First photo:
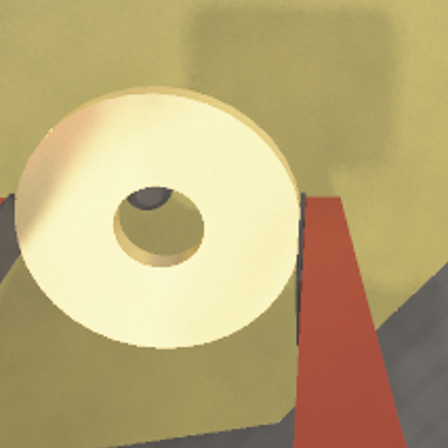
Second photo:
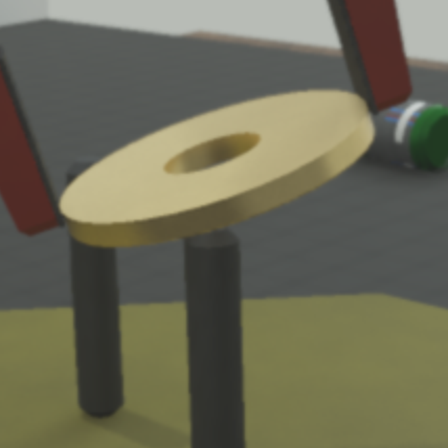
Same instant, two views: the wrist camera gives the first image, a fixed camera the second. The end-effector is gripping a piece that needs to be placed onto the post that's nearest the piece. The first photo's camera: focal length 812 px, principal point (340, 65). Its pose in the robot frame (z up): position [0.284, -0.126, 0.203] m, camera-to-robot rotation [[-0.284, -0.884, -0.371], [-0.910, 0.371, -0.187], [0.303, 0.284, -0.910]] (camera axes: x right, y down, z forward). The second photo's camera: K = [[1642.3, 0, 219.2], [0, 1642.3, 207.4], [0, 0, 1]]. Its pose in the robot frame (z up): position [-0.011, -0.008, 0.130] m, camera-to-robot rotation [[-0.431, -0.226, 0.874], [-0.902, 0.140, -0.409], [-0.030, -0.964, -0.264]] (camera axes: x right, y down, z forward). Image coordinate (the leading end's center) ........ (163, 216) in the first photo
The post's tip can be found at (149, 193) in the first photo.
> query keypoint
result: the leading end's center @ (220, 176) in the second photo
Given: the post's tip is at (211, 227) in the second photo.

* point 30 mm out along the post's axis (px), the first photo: (166, 275)
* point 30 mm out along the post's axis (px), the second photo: (205, 39)
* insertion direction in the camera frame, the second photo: [0.03, 0.96, 0.26]
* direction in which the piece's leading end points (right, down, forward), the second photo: [0.31, 0.90, 0.30]
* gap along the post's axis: 8 mm
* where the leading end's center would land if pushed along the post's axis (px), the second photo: (221, 228)
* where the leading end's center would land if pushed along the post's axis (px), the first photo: (158, 196)

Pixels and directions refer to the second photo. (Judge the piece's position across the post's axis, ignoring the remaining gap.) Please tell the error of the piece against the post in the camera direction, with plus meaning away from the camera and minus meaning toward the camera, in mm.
-1 mm

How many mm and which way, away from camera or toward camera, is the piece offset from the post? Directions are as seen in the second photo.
1 mm toward the camera.

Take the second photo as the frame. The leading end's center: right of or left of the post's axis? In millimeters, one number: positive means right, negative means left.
+2

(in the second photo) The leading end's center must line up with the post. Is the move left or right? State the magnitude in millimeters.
left, 2 mm

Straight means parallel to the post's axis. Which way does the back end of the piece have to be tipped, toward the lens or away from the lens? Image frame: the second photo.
Away from the lens

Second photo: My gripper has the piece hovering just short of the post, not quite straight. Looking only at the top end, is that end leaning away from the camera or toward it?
Toward the camera.

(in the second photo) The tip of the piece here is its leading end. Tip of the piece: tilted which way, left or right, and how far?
16.3° to the right

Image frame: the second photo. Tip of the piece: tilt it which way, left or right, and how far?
16.3° to the left
